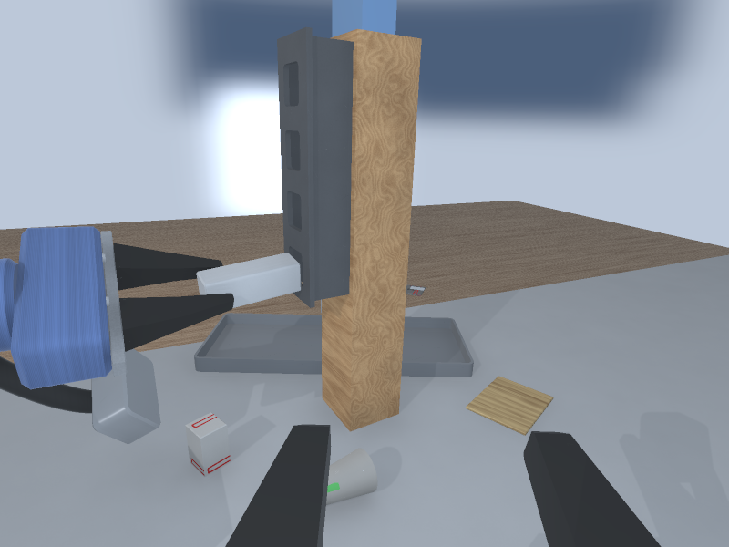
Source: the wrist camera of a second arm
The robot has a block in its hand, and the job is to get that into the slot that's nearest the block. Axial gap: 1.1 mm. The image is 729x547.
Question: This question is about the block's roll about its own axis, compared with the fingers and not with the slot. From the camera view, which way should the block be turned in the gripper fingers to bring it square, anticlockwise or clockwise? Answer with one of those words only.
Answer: clockwise
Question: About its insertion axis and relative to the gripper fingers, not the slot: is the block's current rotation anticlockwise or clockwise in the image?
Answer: anticlockwise
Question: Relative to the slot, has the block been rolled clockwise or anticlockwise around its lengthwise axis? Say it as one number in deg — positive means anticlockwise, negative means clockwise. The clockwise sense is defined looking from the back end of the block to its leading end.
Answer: -8
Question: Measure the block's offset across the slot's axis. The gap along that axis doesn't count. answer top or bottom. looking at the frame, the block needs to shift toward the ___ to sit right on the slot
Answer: top
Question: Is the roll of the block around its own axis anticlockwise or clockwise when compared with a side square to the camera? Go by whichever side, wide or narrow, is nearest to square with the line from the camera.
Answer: clockwise
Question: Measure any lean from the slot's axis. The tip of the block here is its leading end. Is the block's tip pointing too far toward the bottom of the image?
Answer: No
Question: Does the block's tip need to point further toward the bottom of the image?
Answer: Yes
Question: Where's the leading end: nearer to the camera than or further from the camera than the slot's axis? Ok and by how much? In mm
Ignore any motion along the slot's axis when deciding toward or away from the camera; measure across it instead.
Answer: nearer, 0.2 mm
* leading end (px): [294, 271]
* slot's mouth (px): [295, 266]
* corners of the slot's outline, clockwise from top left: [288, 245], [302, 253], [302, 288], [289, 277]
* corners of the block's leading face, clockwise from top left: [288, 252], [300, 264], [301, 289], [289, 277]
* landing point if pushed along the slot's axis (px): [296, 270]
